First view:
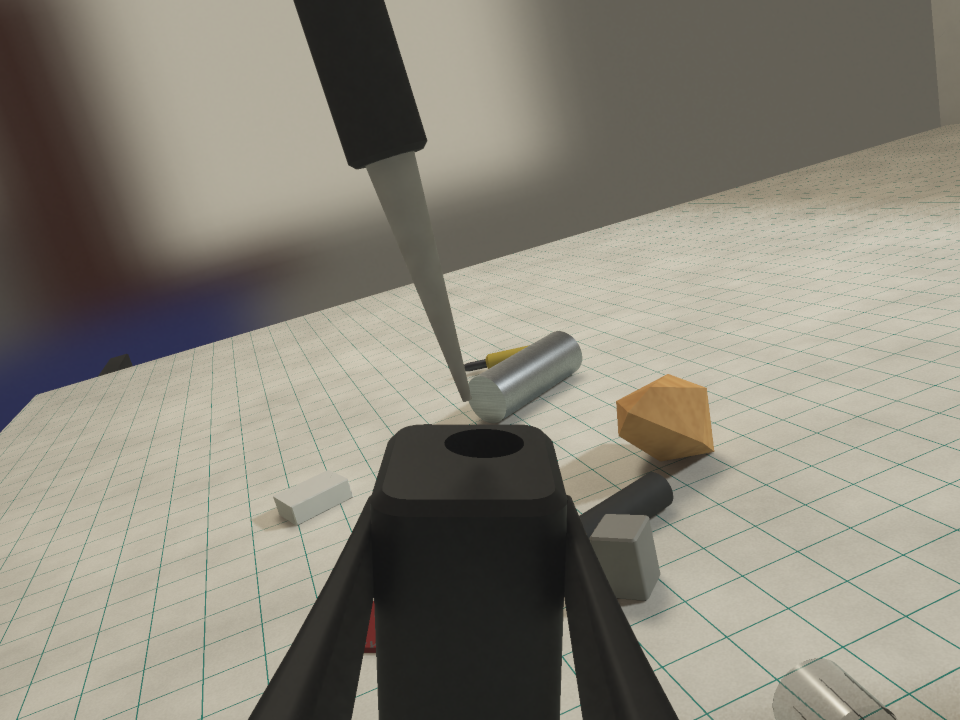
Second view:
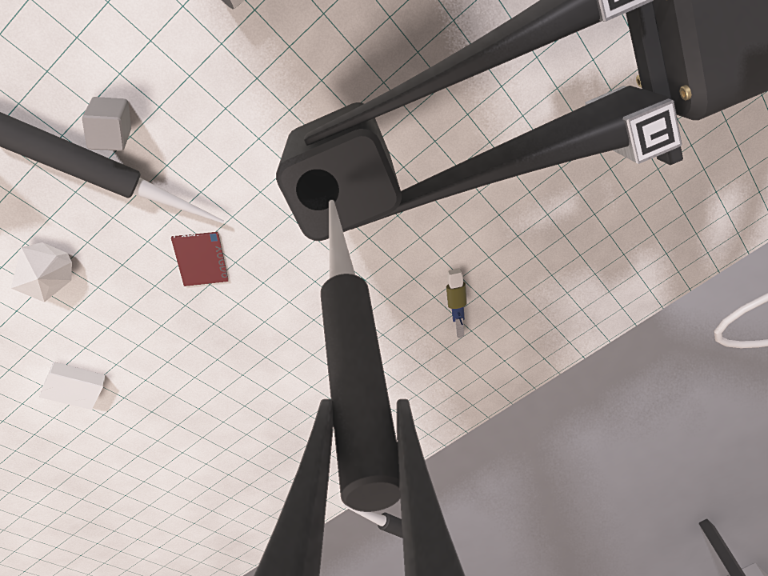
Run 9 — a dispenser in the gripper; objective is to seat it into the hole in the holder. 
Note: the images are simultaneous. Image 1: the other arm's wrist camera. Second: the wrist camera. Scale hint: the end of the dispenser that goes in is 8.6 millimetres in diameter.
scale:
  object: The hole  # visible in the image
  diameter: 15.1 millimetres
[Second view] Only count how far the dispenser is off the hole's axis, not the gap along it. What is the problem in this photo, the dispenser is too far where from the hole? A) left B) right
B

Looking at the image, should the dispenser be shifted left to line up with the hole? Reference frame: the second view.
Yes

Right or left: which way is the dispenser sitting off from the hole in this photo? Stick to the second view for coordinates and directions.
right

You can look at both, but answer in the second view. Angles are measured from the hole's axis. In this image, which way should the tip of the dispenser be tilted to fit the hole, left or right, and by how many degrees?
Right, 6 degrees

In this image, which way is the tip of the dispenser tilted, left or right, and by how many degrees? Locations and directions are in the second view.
Left, 6 degrees

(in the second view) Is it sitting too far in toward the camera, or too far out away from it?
Too far out away from it

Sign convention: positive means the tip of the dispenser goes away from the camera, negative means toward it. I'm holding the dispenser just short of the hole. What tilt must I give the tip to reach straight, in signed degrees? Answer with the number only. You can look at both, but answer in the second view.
16

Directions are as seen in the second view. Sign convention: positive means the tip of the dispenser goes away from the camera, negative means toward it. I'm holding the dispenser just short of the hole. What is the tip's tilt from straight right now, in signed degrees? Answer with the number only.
-16

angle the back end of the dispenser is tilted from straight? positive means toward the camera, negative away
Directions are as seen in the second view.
-16°
